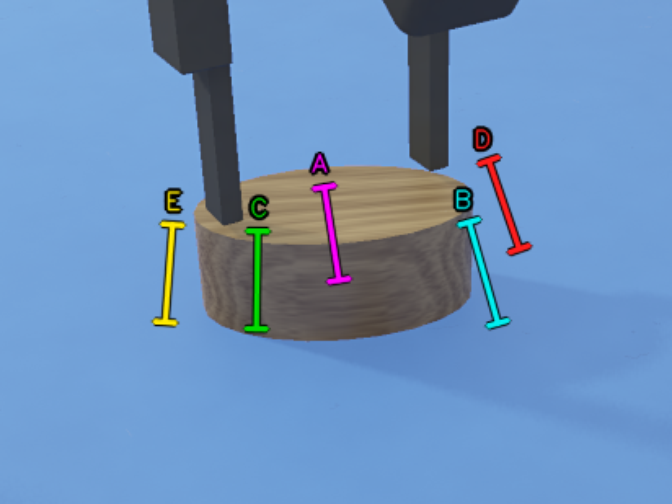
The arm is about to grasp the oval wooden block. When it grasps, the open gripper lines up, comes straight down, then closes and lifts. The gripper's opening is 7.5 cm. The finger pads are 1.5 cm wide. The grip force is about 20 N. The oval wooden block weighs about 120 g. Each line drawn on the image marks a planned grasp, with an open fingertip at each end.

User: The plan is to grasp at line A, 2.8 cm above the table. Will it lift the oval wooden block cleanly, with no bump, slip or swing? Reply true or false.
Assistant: true
